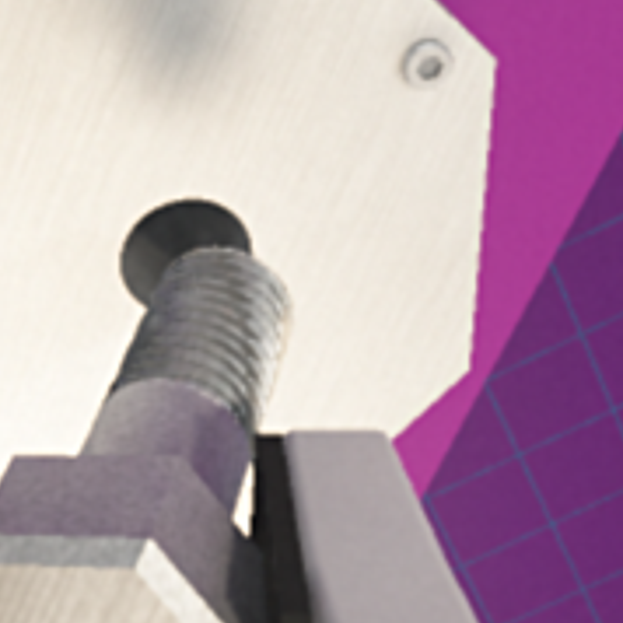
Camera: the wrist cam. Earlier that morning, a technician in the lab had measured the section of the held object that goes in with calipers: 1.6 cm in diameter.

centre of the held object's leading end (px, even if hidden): x=224, y=307
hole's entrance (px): x=186, y=258
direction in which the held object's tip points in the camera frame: [0.27, -0.44, 0.85]
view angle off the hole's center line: 30°
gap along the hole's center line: 23.4 mm
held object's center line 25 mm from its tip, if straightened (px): x=274, y=436
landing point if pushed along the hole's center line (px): x=188, y=213
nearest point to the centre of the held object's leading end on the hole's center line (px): x=221, y=356

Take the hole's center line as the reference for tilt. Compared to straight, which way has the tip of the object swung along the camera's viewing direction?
Away from the camera

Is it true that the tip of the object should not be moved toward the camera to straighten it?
No

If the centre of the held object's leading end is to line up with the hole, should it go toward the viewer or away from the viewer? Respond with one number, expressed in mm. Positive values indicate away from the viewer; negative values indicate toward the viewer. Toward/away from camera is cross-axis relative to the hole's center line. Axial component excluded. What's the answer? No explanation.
6.0

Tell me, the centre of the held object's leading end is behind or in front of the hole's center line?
in front

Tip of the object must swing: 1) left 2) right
1

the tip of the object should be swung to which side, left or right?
left
